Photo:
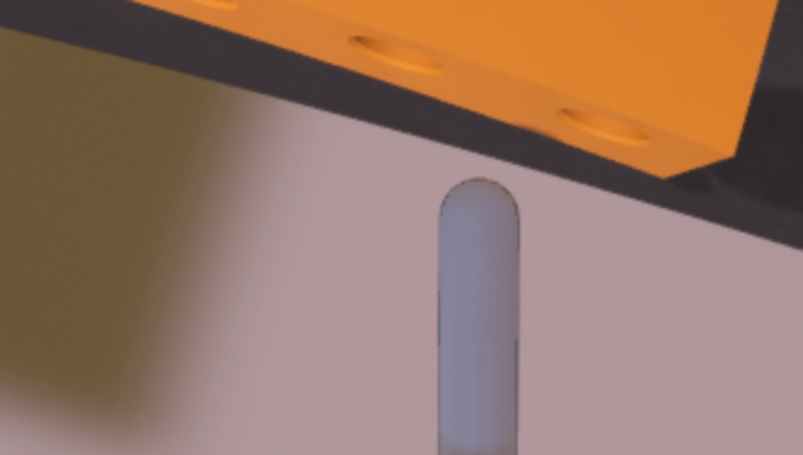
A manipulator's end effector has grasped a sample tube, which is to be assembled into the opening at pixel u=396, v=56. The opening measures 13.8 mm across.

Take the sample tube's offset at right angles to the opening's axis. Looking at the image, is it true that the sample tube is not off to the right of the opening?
No

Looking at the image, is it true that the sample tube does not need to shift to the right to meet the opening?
Yes

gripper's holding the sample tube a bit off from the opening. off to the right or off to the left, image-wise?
to the right

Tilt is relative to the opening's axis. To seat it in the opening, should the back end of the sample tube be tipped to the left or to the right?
left
